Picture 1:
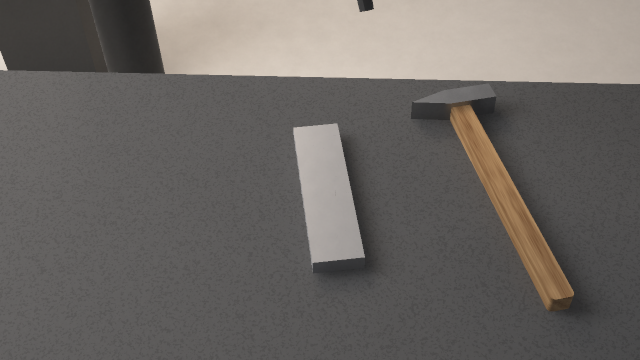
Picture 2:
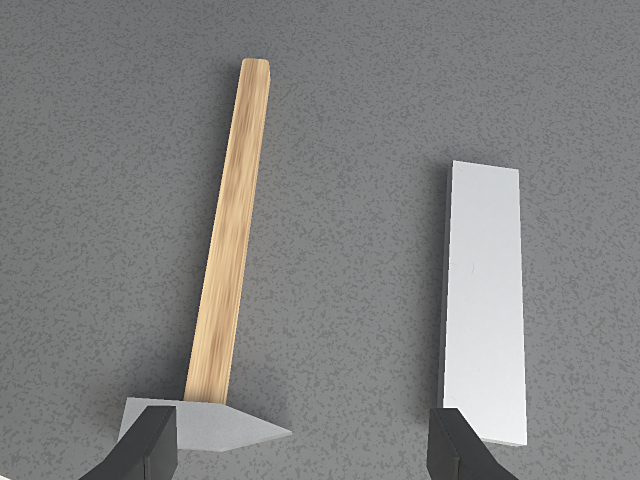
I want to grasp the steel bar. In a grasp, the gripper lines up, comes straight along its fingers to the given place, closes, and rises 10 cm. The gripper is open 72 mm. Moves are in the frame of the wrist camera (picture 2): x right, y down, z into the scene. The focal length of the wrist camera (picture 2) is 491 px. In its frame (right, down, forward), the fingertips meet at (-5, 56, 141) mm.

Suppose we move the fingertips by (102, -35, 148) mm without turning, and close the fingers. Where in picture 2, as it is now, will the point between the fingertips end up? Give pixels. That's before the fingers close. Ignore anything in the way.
(485, 276)

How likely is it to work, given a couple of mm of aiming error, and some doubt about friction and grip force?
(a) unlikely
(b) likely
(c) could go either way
c

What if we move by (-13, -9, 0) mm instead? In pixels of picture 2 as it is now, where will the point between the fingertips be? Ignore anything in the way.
(258, 406)

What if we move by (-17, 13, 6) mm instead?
(247, 471)

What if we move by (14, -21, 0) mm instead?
(351, 363)

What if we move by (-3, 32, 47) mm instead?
(300, 470)

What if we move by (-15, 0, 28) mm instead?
(263, 403)

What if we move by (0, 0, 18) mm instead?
(305, 413)

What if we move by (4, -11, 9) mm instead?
(316, 387)

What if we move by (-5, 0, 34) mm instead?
(293, 397)
